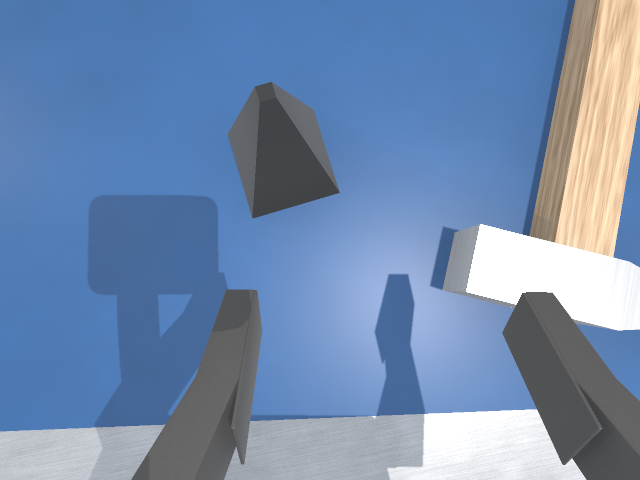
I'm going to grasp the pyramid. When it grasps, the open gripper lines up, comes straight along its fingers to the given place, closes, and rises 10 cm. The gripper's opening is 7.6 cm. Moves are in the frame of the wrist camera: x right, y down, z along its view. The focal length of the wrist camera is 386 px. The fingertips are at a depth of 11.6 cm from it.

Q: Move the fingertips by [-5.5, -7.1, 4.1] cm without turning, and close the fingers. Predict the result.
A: It's held firmly, and lifts cleanly.

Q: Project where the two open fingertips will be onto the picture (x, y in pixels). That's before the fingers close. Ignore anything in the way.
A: [139, 117] and [326, 120]

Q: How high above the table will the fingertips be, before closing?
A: 4.9 cm
